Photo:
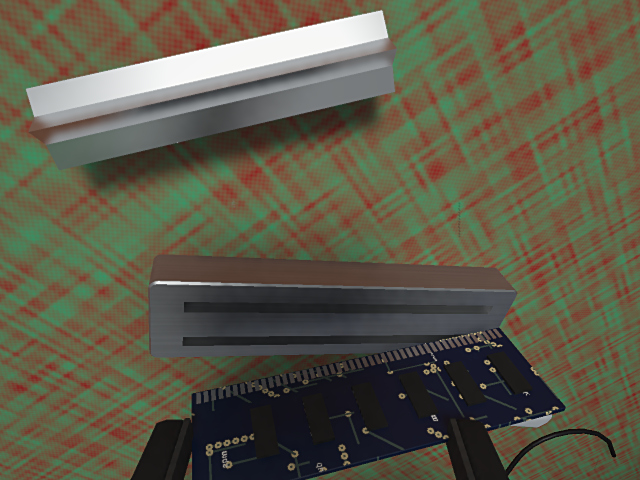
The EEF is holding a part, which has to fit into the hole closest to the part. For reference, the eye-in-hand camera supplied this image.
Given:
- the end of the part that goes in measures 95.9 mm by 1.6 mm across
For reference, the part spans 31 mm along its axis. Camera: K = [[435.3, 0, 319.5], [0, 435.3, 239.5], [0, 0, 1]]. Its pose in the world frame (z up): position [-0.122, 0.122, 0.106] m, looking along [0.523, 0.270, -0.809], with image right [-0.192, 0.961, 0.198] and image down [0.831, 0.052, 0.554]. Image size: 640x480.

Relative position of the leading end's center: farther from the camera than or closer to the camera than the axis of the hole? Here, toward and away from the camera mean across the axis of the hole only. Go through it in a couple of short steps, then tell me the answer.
Leading end at (356, 359), hole at (343, 339)
Gap along the axis ≈ 9.8 mm
Pushed straight in, it lands at (348, 335)
Its miss has a component of 2.6 px closer to the camera
Scale that way ≈ 2.11 px/mm
Offset = 2.6 / 2.11 = 1.2 mm
Answer: Closer

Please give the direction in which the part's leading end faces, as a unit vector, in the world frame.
[0.03, -0.05, -1.00]

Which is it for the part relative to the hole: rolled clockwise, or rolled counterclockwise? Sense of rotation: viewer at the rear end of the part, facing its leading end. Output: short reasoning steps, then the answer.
Across its leading end, its midline runs from (201, 393) to (491, 330)
Matched to the hole, that would run from (198, 369) to (483, 351)
So it's rolled about 12° counterclockwise
Answer: Counterclockwise

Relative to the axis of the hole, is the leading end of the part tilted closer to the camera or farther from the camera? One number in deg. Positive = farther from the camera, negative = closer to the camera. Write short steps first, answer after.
If it were straight, the part would be seen about 52° from end-on
It's seen about 52° from end-on
Its rear end leans 52 - 52 = 0°
Answer: 0

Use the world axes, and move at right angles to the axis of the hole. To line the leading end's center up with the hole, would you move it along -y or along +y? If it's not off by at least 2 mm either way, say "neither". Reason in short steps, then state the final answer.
Move right ≈ -1.9 mm, along [-0.44, 0.90, 0.00]
Move farther from the camera ≈ 1.2 mm, along [0.90, 0.44, 0.00]
y: -1.9 × 0.9 + 1.2 × 0.44 = -1.2 mm
Answer: neither

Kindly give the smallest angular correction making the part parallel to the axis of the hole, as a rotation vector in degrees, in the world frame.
[3, 2, 0]

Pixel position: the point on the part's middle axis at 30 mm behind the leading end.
(394, 452)

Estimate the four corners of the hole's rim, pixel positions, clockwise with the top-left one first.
(184, 336), (476, 334), (472, 342), (184, 346)

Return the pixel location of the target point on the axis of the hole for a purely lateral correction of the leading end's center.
(351, 363)
